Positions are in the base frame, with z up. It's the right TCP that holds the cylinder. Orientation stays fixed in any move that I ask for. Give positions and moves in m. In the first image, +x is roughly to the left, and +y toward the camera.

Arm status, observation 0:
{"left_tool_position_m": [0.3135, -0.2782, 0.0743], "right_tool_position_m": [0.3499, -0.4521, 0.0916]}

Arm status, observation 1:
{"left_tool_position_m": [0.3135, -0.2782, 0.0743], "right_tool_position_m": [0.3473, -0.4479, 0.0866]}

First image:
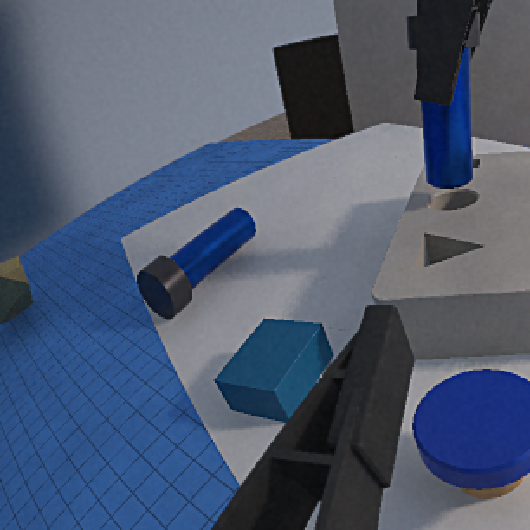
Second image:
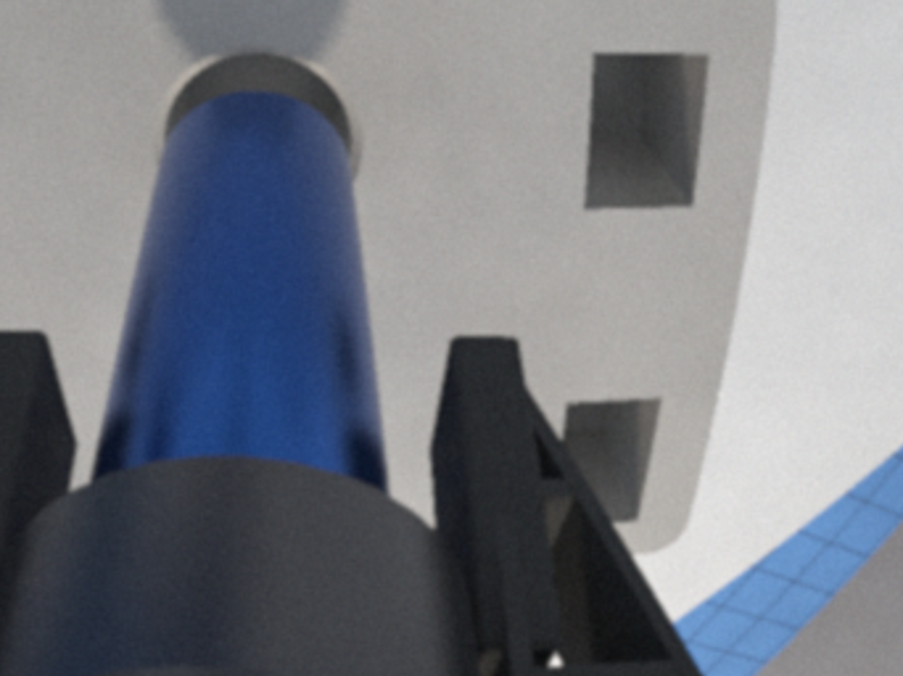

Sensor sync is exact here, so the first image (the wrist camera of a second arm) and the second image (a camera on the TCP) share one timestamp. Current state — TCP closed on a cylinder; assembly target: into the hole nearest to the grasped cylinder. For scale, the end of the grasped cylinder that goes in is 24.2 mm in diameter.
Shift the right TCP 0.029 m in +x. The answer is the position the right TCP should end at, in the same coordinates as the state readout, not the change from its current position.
[0.3763, -0.4479, 0.0866]
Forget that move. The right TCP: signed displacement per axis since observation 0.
[-0.0026, 0.0042, -0.0050]
